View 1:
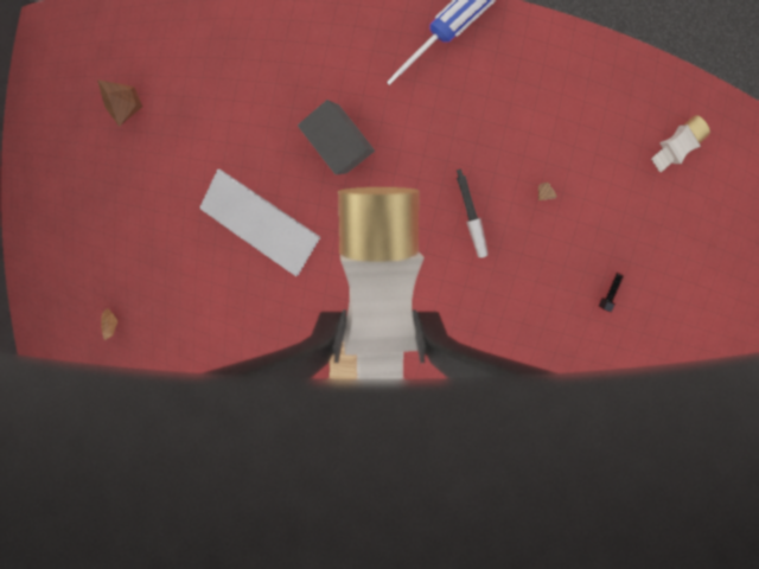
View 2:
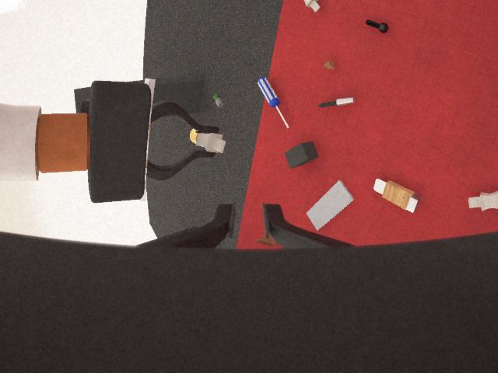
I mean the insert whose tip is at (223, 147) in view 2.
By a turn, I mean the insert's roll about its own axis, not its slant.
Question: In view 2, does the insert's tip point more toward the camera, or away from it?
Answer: Toward
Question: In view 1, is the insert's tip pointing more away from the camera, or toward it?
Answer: Away
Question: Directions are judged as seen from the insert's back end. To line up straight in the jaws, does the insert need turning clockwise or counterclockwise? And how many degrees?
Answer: Clockwise, 7°
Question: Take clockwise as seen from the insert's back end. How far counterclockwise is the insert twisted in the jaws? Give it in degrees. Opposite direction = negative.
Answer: 7
